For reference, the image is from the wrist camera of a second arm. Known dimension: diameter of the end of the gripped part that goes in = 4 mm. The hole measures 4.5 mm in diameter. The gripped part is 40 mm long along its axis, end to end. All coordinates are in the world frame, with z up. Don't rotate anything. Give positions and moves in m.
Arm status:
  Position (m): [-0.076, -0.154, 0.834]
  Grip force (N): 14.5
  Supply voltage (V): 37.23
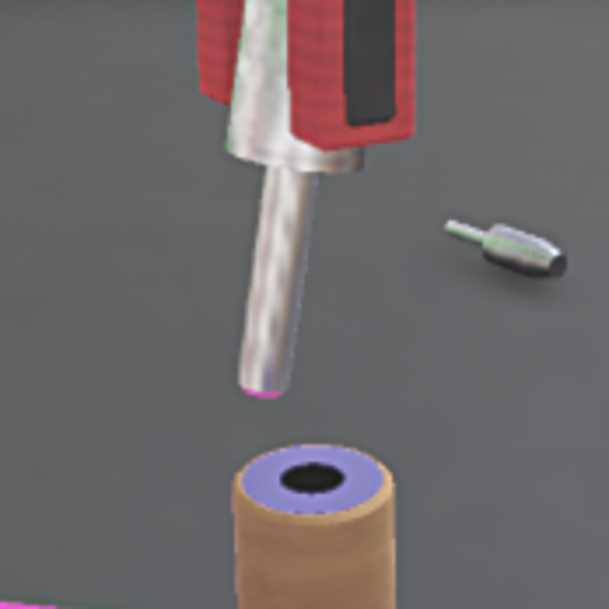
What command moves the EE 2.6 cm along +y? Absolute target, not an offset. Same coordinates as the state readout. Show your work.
Now at [-0.076, -0.154, 0.834]
Move by [0.000, 0.026, 0.000]
x: -0.076 + 0.000 = -0.076
y: -0.154 + 0.026 = -0.128
z: 0.834 + 0.000 = 0.834
Answer: [-0.076, -0.128, 0.834]
